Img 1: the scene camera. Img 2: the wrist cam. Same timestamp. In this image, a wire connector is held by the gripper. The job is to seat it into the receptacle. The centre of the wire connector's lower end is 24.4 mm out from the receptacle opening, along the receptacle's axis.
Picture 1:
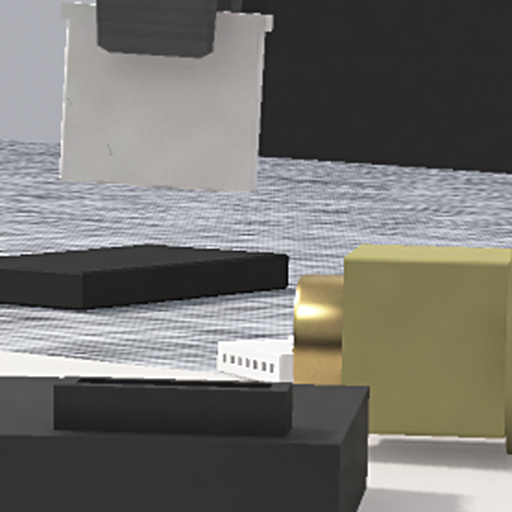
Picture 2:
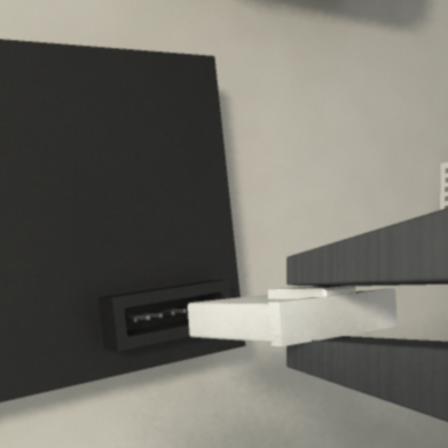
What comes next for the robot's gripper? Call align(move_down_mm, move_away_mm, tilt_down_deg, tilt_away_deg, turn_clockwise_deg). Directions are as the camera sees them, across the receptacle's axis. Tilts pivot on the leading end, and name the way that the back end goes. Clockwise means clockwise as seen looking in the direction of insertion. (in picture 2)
align(0.5, 2.7, 1, -2, -3)
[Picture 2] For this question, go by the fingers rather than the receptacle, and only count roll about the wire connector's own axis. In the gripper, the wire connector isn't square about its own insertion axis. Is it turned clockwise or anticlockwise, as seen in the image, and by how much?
anticlockwise, 5°
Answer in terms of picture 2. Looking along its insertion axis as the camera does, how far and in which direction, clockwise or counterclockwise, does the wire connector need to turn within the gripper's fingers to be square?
It needs to turn 5° clockwise in the fingers.
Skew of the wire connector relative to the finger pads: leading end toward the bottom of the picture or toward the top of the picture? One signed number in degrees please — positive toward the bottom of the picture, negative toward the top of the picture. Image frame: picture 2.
0
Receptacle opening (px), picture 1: [174, 383]
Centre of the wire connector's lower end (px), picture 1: [157, 186]
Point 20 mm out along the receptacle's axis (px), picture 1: [177, 222]
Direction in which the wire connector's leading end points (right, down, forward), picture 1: [-0.06, 0.99, 0.14]
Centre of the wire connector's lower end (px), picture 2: [243, 313]
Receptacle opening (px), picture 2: [177, 313]
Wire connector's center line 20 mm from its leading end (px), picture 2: [333, 315]
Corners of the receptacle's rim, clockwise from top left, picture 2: [123, 308], [222, 291], [225, 318], [127, 337]
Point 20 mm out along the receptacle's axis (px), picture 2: [239, 315]
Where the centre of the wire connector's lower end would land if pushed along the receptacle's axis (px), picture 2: [165, 310]
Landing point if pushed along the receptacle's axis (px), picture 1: [154, 381]
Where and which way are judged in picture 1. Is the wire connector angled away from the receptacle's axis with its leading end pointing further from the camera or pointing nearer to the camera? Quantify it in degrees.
0 degrees
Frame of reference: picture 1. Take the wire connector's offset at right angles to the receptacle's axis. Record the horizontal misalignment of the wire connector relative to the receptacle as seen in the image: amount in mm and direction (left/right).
2 mm left
